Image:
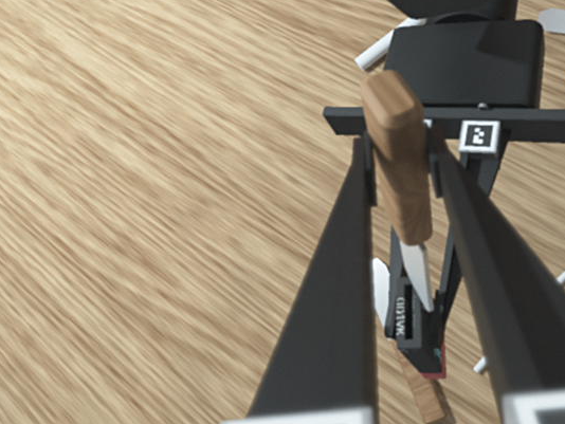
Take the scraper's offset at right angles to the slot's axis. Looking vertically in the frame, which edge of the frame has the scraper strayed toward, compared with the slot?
The top edge
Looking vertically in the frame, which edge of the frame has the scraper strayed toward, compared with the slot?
The top edge
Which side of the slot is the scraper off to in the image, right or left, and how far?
Right, 5.3 mm
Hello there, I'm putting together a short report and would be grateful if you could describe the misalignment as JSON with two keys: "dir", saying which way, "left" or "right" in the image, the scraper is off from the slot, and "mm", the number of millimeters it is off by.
{"dir": "right", "mm": 5.3}
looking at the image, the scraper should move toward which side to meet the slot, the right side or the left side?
the left side
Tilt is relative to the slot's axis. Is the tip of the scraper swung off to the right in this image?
No.
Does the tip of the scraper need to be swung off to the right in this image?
Yes.
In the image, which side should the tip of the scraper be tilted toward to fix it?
Right
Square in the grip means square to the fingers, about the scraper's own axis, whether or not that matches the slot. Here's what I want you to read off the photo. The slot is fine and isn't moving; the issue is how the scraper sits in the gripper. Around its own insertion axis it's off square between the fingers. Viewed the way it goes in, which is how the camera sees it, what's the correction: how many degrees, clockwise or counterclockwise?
20 degrees clockwise
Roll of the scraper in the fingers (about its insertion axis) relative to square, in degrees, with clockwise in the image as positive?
-20°
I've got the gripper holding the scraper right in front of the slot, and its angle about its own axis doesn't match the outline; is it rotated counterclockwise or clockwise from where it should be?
It's rotated 27° counterclockwise from where it should be.
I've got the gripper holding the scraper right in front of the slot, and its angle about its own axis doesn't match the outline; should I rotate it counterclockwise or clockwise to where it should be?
Rotate it 27° clockwise.
